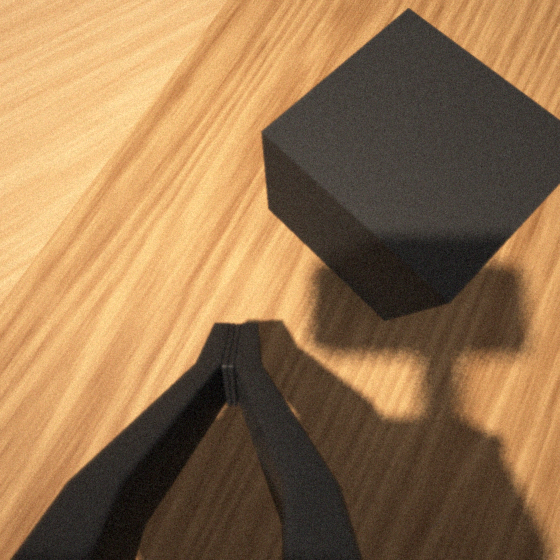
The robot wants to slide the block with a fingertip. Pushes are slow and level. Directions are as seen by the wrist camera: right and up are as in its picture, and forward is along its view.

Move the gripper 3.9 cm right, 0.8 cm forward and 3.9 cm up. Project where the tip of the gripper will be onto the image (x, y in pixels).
[356, 222]

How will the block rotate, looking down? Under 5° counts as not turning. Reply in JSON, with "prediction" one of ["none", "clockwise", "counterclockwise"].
{"prediction": "none"}

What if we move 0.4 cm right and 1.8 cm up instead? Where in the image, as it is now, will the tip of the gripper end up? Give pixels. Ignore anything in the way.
[252, 284]

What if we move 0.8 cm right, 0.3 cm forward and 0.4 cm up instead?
[263, 328]
